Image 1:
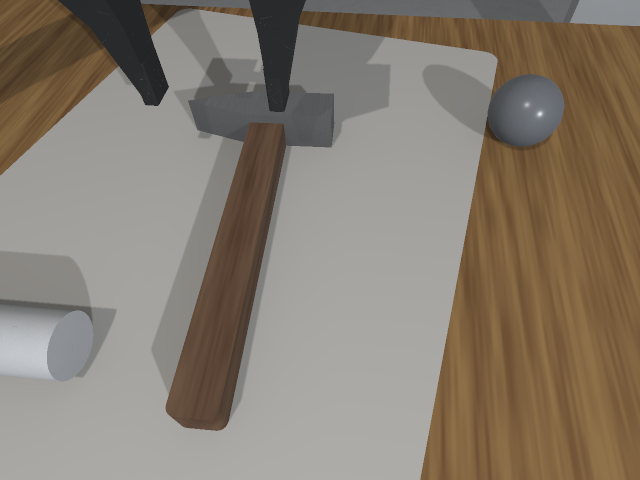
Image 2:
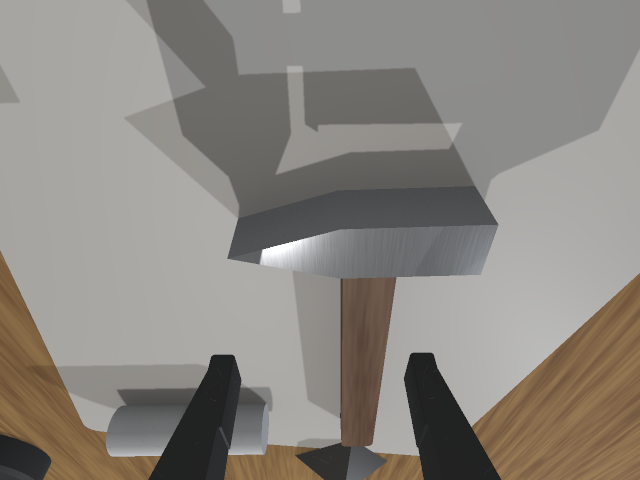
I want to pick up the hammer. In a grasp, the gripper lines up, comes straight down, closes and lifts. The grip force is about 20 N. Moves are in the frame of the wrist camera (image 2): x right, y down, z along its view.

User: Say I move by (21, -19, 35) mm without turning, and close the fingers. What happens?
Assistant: It's held firmly, and lifts cleanly.

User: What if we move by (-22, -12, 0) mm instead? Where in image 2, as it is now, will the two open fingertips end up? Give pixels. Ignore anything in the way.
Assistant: (172, 333) and (341, 331)

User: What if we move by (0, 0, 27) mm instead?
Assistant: (253, 344) and (390, 343)
